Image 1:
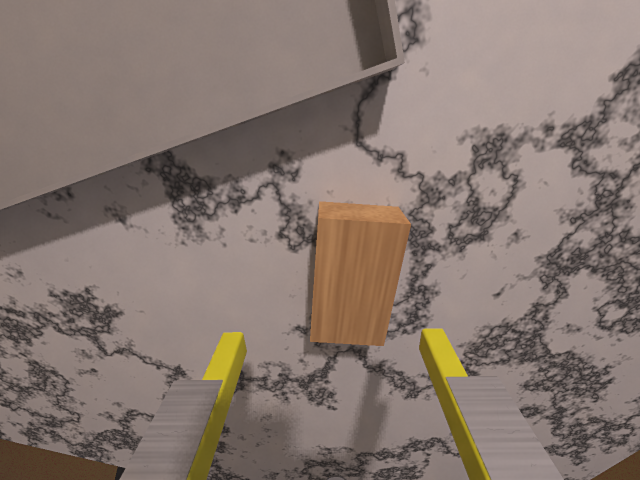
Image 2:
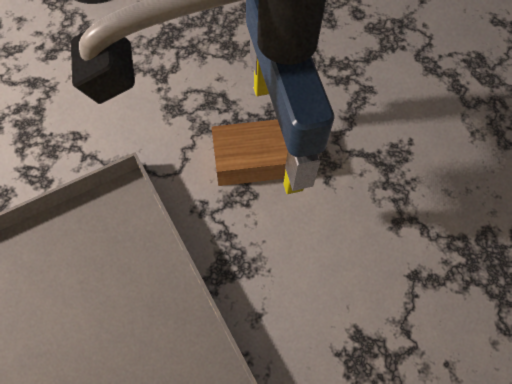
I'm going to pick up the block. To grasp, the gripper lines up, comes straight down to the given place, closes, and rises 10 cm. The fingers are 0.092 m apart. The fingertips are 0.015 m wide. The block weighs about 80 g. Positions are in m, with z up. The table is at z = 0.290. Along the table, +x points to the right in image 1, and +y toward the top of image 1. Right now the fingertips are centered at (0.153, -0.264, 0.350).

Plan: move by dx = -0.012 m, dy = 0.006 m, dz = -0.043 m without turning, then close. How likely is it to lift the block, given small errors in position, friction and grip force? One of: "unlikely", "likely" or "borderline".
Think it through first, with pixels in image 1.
Open fingertips: (243, 286) and (382, 282)
Their height above the table: 0.017 m
Way in: a finger hits the block at (387, 302).
Answer: unlikely
